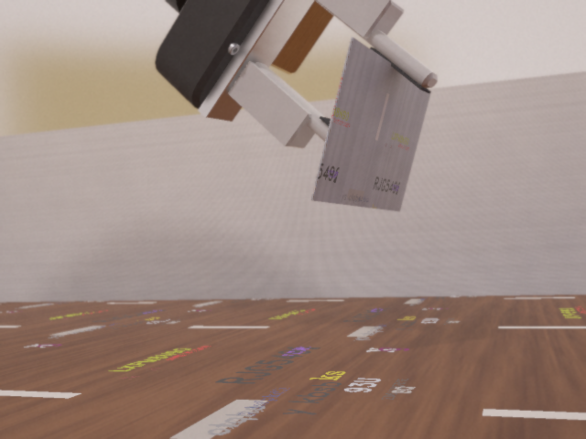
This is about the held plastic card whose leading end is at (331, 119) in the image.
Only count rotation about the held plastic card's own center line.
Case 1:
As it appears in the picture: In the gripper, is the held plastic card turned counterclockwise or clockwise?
Counterclockwise
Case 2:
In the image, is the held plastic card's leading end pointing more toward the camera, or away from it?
Toward
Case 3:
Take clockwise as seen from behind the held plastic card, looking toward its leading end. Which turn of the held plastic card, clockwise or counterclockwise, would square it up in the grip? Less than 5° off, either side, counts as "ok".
Counterclockwise
